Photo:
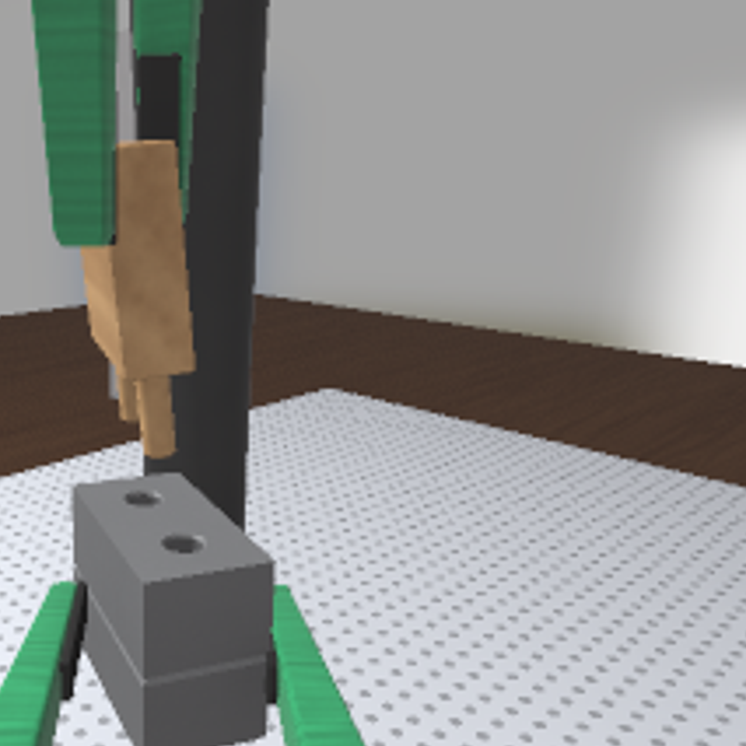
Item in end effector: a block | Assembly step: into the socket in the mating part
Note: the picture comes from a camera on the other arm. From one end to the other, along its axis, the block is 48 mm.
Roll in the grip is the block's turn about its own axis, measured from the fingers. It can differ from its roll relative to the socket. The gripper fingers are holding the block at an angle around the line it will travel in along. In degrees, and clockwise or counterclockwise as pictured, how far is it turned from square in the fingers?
30.1 degrees, counterclockwise

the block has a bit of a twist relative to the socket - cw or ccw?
cw

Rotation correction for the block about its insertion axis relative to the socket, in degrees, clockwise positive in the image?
-7.0

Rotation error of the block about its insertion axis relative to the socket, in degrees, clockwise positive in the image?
+7.0

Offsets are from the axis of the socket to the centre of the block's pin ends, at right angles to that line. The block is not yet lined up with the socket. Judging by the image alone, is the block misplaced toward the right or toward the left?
Toward the left

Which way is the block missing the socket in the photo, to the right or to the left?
It's missing it to the left.

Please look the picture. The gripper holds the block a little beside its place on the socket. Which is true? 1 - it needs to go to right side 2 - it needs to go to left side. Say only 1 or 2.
1

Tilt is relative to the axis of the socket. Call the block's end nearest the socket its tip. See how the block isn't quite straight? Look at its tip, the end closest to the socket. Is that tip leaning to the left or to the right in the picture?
Right

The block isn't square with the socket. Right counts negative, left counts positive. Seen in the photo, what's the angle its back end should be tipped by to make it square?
-6.0°

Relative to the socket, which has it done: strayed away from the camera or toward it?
away
